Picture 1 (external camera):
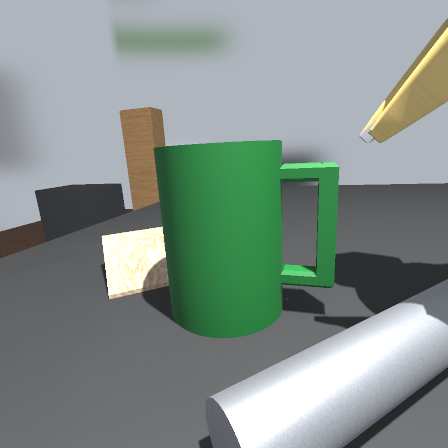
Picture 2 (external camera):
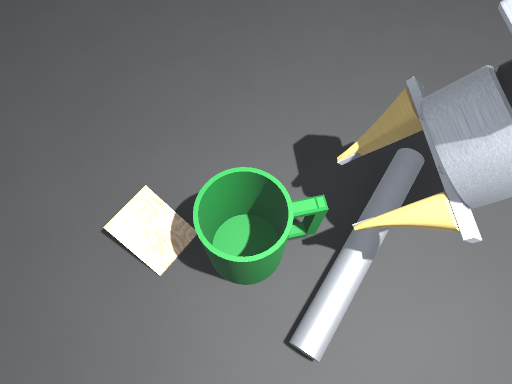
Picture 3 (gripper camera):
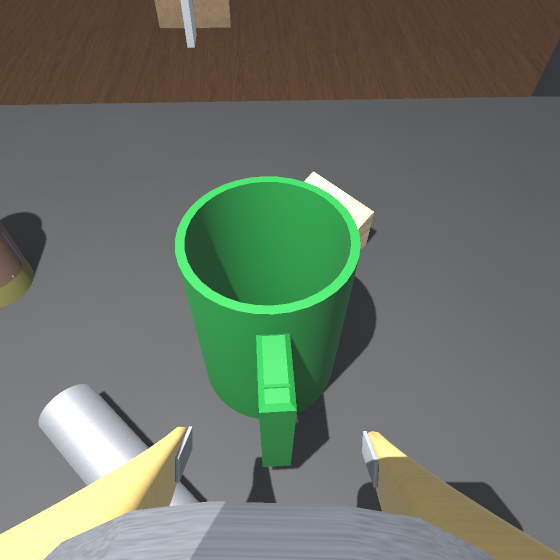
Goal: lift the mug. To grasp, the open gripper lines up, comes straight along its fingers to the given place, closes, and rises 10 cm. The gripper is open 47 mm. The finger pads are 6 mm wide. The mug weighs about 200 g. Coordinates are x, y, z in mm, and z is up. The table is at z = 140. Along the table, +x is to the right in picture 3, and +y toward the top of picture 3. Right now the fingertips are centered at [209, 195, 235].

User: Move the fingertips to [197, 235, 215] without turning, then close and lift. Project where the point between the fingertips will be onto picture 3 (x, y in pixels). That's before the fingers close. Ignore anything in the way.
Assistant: [245, 347]

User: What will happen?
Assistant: It's held firmly, and lifts cleanly.
